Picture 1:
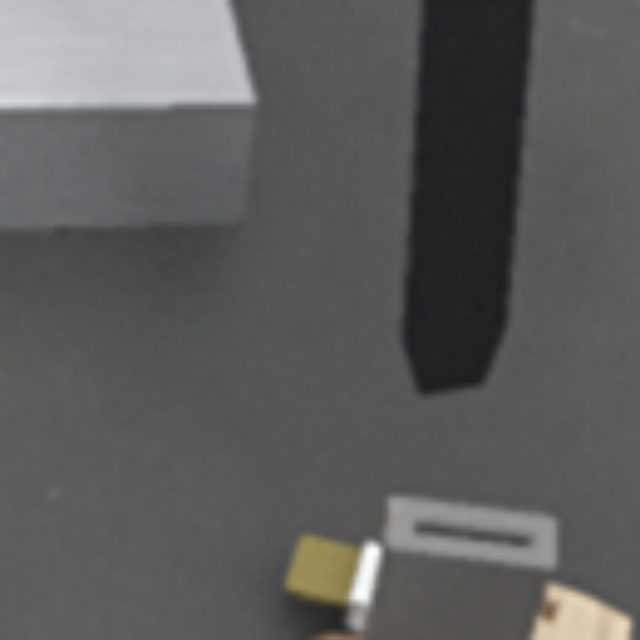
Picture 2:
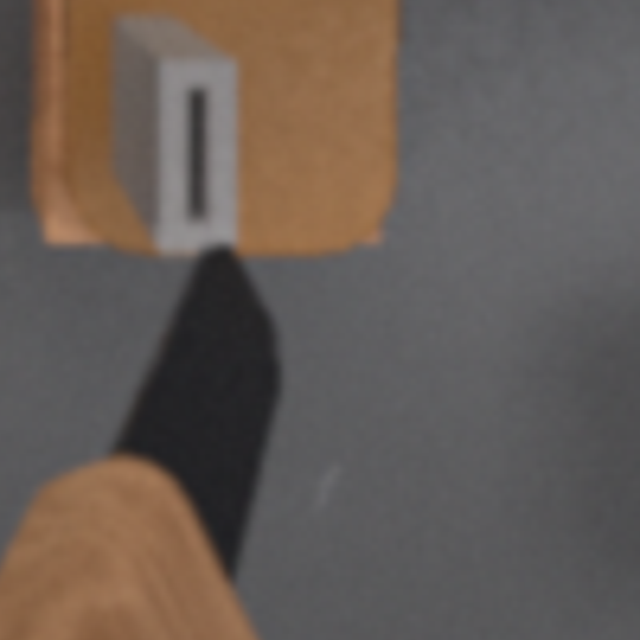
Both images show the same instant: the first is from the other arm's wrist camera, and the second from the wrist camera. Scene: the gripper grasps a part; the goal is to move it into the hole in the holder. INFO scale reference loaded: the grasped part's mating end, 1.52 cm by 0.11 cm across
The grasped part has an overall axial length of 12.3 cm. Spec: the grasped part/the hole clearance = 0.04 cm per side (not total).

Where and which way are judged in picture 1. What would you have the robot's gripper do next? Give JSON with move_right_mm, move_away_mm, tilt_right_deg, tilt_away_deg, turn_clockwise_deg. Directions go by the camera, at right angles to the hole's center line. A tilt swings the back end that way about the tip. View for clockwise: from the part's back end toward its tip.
{"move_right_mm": 7.2, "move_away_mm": 1.5, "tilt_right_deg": 8, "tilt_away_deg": -20, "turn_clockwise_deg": 29}
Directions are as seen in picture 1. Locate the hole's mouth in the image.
(472, 531)
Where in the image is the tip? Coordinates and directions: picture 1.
(451, 391)
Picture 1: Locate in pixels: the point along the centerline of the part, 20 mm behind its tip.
(461, 244)
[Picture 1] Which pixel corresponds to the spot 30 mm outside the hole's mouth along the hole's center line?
(511, 379)
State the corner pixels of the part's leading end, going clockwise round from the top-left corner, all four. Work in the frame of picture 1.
(417, 395), (481, 384), (483, 386), (419, 397)
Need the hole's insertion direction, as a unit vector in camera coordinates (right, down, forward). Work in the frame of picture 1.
[-0.16, 0.72, 0.67]
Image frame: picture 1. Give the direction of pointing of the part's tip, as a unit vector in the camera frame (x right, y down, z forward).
[-0.06, 0.93, 0.37]
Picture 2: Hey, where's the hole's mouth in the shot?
(197, 156)
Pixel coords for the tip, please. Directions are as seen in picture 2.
(251, 285)
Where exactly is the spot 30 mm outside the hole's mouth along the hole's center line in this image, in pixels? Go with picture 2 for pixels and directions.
(256, 223)
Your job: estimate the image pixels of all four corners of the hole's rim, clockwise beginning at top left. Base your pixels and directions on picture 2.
(191, 91), (206, 91), (204, 221), (189, 221)
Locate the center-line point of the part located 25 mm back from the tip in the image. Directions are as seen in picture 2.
(215, 392)
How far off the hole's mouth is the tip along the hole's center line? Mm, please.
26.9 mm
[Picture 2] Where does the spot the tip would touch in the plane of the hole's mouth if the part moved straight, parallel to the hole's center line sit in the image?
(199, 216)
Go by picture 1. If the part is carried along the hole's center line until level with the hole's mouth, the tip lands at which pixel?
(420, 527)
